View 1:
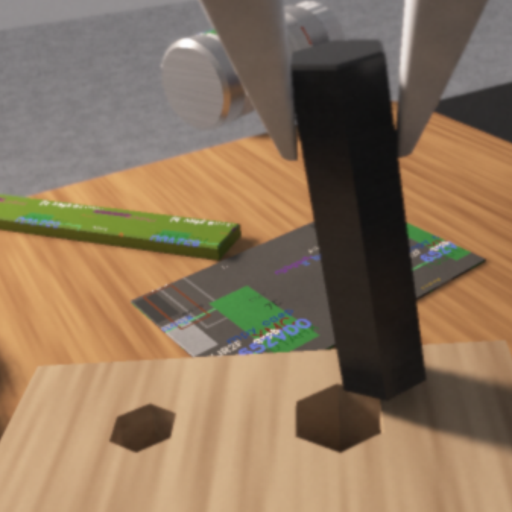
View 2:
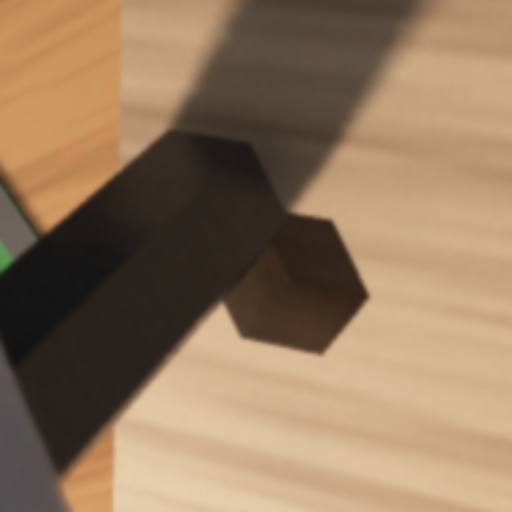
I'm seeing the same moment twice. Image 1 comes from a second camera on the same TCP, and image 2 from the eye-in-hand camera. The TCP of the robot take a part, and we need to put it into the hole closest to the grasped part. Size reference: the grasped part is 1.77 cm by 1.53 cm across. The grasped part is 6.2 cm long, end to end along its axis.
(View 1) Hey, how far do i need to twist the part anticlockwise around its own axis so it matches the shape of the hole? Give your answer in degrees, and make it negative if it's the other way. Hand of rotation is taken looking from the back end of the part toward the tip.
+1
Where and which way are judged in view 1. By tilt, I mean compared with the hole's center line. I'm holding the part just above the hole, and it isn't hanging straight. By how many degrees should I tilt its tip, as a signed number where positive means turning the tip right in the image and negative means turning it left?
-6°
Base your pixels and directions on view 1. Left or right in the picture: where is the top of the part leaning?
Left
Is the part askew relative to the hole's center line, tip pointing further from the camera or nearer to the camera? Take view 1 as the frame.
nearer
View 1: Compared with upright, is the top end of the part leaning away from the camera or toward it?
away
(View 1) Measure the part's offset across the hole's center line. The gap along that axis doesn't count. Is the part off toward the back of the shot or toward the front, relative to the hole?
Toward the back
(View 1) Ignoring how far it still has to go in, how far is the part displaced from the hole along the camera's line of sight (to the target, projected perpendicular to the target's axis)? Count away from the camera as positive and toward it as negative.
+7.9 mm
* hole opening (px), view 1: (338, 416)
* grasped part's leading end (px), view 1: (383, 372)
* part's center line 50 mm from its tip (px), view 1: (346, 123)
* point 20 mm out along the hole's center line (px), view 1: (333, 323)
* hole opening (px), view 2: (285, 281)
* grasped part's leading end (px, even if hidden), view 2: (209, 200)
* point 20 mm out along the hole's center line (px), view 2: (216, 356)
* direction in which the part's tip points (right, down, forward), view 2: [0.55, -0.41, 0.72]
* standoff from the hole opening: 3.0 mm
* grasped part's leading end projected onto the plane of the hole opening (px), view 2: (220, 191)
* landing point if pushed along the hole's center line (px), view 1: (383, 385)
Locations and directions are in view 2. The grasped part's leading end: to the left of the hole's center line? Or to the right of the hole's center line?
left
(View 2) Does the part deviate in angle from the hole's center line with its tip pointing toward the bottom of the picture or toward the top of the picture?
up
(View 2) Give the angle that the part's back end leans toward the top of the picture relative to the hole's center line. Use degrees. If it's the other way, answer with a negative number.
-6
